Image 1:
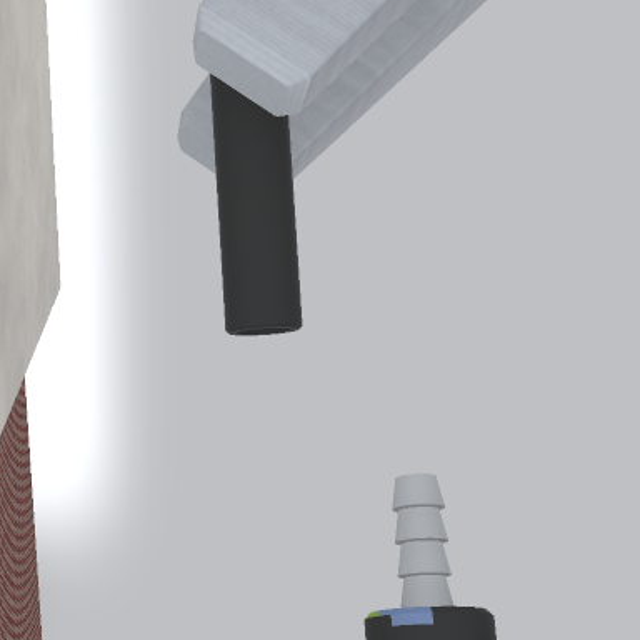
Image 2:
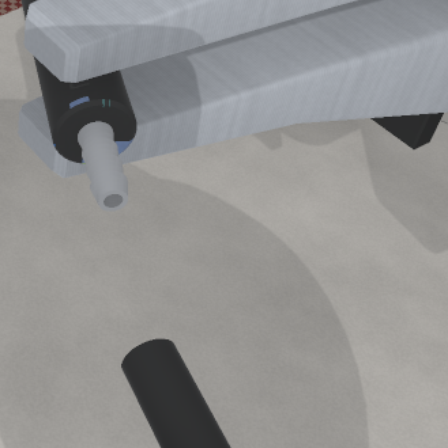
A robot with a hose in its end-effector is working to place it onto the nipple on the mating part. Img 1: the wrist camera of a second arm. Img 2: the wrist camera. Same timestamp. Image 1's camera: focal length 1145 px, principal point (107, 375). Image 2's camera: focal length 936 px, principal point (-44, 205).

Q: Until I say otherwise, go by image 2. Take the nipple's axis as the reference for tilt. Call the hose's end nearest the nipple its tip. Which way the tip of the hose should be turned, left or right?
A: It should be turned to the right.
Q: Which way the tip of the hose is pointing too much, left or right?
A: It points too much to the left.
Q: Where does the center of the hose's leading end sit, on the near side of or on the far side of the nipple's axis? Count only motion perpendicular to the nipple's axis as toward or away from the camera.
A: far side
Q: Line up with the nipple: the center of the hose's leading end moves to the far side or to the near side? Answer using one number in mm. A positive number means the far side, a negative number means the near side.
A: -16
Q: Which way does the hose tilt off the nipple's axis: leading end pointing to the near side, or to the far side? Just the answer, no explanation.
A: near side
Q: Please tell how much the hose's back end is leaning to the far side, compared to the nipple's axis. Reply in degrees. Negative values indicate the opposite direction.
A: 7
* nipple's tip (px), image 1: (415, 477)
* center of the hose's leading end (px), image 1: (264, 331)
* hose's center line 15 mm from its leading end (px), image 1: (254, 185)
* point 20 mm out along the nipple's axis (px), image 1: (399, 291)
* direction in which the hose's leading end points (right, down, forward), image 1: [0.05, 1.00, -0.07]
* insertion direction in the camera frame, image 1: [0.01, 0.96, -0.29]
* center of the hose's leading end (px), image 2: (147, 354)
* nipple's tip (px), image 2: (113, 200)
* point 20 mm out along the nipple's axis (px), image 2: (146, 320)
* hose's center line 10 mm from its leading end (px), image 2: (180, 418)
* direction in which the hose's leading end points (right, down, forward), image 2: [-0.29, -0.71, 0.64]
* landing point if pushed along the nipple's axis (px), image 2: (125, 273)
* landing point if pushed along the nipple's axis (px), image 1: (271, 470)
